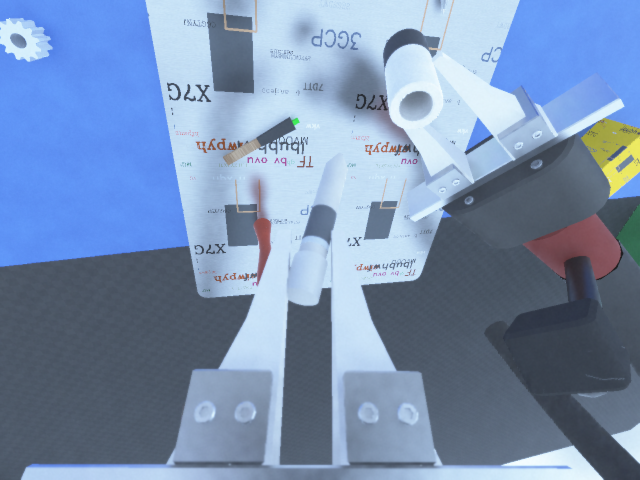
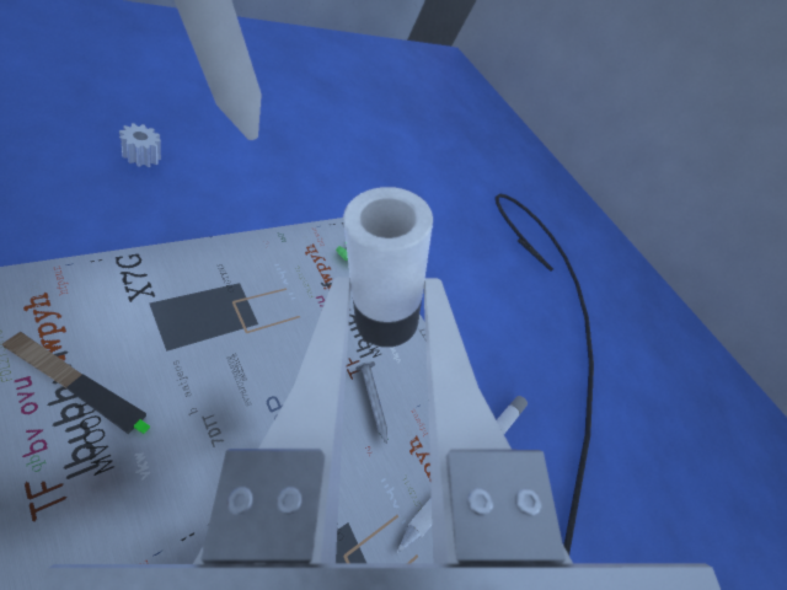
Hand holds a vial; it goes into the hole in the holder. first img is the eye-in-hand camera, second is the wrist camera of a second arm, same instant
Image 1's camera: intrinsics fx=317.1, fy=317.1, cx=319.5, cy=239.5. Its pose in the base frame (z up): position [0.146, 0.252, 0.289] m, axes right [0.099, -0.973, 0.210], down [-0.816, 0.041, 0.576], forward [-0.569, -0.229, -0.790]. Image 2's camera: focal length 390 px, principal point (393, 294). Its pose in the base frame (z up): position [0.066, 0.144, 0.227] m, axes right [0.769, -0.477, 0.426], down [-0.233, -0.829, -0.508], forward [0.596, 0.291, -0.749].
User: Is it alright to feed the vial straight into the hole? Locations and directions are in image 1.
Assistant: No. Swing the vial's back end 9° right, pivoting on its tip. Shift the vial 30.8 mm right and 9.4 mm to the near side. Then guide it straight in.
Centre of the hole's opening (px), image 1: (415, 107)
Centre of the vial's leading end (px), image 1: (340, 155)
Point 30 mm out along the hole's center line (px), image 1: (426, 159)
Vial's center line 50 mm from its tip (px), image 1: (312, 255)
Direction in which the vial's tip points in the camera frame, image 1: [0.22, -0.80, 0.57]
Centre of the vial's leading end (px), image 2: (252, 137)
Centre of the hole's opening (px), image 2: (388, 215)
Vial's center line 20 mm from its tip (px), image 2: (214, 31)
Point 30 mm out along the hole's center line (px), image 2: (389, 79)
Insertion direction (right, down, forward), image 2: [-0.02, 0.57, 0.82]
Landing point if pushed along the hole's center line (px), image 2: (265, 178)
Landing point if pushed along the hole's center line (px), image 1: (340, 138)
